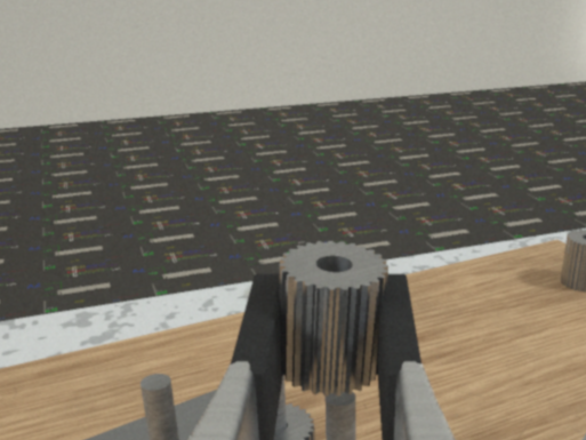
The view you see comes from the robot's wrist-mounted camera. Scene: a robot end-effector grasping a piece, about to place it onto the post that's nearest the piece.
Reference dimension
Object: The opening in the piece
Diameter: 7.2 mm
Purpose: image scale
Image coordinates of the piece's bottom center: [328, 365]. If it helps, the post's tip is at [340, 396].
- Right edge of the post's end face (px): [355, 396]
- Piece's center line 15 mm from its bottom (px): [332, 302]
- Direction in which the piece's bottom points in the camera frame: [-0.06, 0.87, 0.49]
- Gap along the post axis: 8 mm
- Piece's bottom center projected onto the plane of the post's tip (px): [329, 398]
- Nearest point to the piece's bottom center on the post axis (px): [340, 364]
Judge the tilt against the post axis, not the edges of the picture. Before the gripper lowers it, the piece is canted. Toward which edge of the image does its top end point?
Right
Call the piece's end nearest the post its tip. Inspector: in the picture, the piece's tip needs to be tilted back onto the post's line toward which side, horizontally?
Right
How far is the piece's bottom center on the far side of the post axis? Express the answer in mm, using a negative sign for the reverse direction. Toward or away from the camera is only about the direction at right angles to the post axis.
0
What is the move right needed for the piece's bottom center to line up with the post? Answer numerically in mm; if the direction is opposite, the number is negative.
+2
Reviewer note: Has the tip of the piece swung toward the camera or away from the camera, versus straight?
The tip has swung 2° away from the camera.
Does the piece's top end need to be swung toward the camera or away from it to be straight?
The top end needs to be swung away from the camera.
